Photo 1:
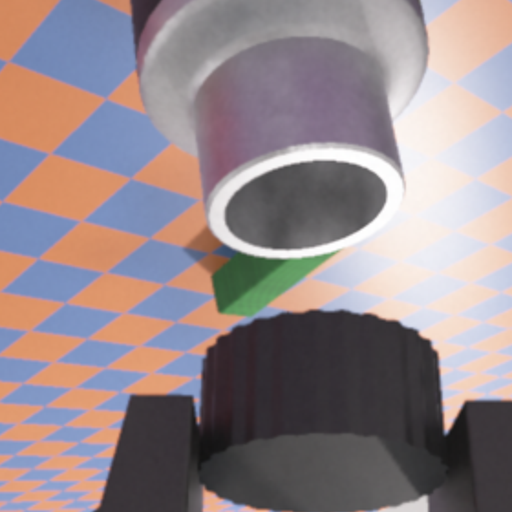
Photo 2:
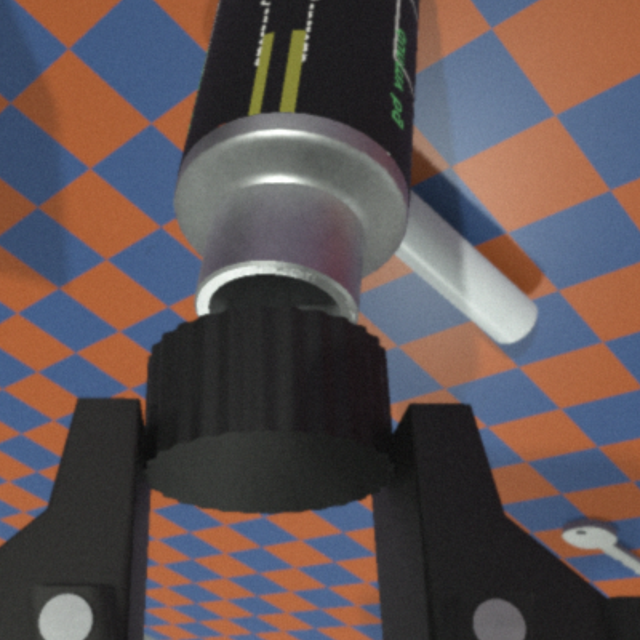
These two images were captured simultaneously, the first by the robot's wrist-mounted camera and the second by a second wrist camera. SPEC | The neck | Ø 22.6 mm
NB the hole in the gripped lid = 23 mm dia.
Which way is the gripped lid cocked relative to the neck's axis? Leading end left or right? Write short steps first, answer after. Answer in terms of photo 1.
Leading end at (320, 368)
10 mm back along its center line: (321, 448)
If it were straight, that would be at (333, 449)
The difference has a component of 11.4 px left
At about 8.88 px/mm, that's 11.4 / 8.88 = 1.3 mm
Its tail end leans asin(1.3 / 10) = 7° that way, so its leading end points right
So: Right
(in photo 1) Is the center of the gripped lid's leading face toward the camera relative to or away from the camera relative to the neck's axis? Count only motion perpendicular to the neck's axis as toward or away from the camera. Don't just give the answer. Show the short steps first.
Photo 1: leading end at (320, 368), neck at (306, 209)
Photo 2: leading end at (266, 365), neck at (274, 315)
Let g be the gap along the axis, d the offset away from photo 1's camera, and s the offset to the right in photo 1
s ≈ -1.4 mm
In photo 1 it looks 18.3 mm out along the axis: 0.86 g + 0.52 d = 18.3
In photo 2 it looks 5.9 mm out along the axis: 0.82 g - 0.57 d + 0.08 s = 5.9
Solving: g = 14.8 mm, d = 10.7 mm
So: Away
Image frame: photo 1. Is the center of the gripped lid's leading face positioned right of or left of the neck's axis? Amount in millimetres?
Left, 1.4 mm
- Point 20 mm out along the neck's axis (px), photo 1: (334, 375)
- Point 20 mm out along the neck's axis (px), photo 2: (256, 446)
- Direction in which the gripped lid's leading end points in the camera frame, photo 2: [0.01, -0.90, 0.43]
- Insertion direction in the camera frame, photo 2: [0.15, -0.85, 0.50]
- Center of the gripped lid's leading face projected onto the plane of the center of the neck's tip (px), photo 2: (280, 266)
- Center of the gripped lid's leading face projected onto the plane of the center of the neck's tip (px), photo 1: (302, 256)
